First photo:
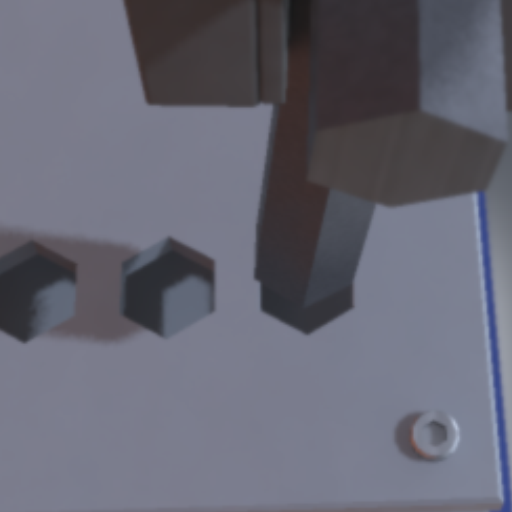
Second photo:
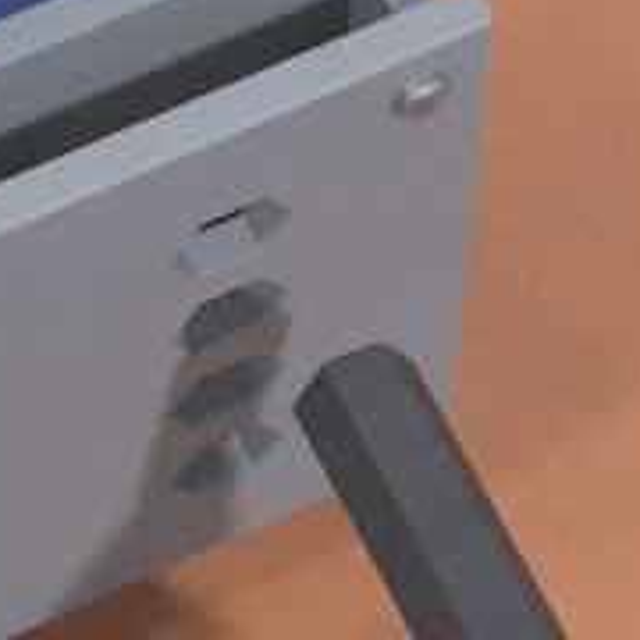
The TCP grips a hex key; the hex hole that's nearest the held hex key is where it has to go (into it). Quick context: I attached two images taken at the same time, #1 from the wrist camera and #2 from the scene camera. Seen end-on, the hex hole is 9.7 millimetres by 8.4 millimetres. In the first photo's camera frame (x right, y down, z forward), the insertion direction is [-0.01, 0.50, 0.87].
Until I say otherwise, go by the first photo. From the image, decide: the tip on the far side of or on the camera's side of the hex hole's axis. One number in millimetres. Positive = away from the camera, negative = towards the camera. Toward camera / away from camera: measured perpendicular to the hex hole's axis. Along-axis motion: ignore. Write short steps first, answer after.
The first photo: tip at (303, 257), hex hole at (306, 283)
The second photo: tip at (349, 379), hex hole at (231, 239)
Let g be the gap along the axis, d the offset away from the first photo's camera, and s the offset to the right in the first photo
s ≈ -0.2 mm
In the first photo it looks 2.0 mm out along the axis: 0.36 g + 0.93 d = 2.0
In the second photo it looks 11.9 mm out along the axis: 0.92 g - 0.09 d - 0.38 s = 11.9
Solving: g = 12.6 mm, d = -2.7 mm
Answer: -2.7
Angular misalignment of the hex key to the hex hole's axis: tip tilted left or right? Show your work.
Tip at (303, 257)
30 mm back along its center line: (343, 70)
If it were straight, that would be at (299, 79)
The difference has a component of 44.7 px right
At about 15.71 px/mm, that's 44.7 / 15.71 = 2.8 mm
Its rear end leans asin(2.8 / 30) = 5° that way, so its tip points left
Answer: Left
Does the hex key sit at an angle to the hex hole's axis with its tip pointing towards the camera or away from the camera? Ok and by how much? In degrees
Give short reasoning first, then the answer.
If it were straight, the hex key would be seen about 22° from end-on
It's seen about 24° from end-on
Its rear end leans 24 - 22 = 2° away from the camera, so its tip points towards the camera
Answer: 2° towards
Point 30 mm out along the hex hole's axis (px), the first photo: (302, 131)
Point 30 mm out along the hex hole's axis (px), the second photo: (435, 617)
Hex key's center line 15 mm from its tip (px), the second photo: (449, 563)
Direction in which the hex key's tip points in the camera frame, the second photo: [-0.38, -0.67, 0.64]
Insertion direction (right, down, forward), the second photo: [-0.41, -0.72, 0.56]
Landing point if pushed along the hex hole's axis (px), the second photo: (265, 225)
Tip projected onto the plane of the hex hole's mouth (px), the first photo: (304, 311)
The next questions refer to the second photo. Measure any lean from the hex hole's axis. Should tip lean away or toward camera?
toward
